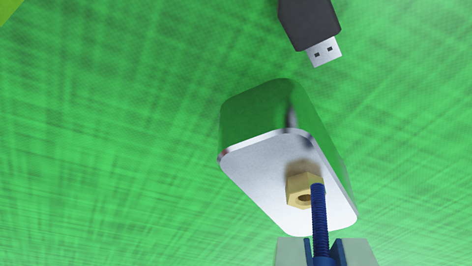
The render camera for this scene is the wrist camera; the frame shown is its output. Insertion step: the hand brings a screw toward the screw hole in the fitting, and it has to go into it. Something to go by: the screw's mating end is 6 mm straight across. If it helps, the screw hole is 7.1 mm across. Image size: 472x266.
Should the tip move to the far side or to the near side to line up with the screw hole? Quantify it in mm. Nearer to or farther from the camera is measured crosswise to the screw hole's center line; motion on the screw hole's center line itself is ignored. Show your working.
Tip at [317, 186], screw hole at [306, 200]
Gap along the axis ≈ 2.0 mm
Pushed straight in, it lands at [316, 182]
Its miss has a component of 16.2 px to the near side
Scale that way ≈ 1.22 px/mm
Offset = 16.2 / 1.22 = 13.3 mm
=> Far side, 13.3 mm
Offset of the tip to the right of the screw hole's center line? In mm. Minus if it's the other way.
5.7
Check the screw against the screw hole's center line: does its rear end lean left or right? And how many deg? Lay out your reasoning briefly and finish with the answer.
Tip at [317, 186]
30 mm back along its center line: [321, 258]
If it were straight, that would be at [331, 259]
The difference has a component of 9.1 px left
At about 2.93 px/mm, that's 9.1 / 2.93 = 3.1 mm
Its rear end leans asin(3.1 / 30) = 6° that way, so its tip points right
=> Left, 6°
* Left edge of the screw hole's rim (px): [298, 201]
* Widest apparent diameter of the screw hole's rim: 16 px
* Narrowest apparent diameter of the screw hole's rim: 8 px
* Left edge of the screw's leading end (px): [310, 186]
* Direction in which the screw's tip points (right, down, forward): [0.12, -0.72, 0.68]
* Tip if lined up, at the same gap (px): [306, 204]
